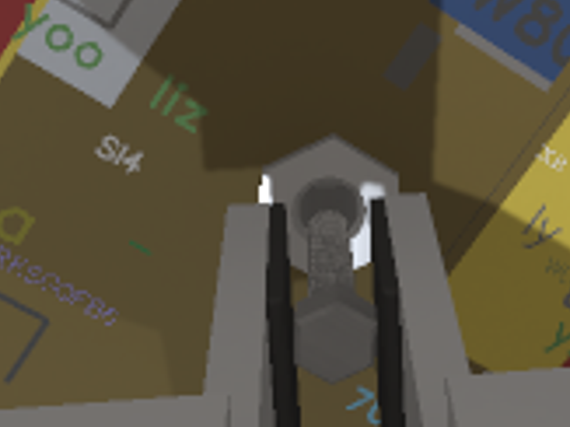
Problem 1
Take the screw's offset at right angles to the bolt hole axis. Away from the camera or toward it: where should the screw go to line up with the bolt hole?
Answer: Toward it

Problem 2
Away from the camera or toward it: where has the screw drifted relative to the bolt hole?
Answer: Away from it
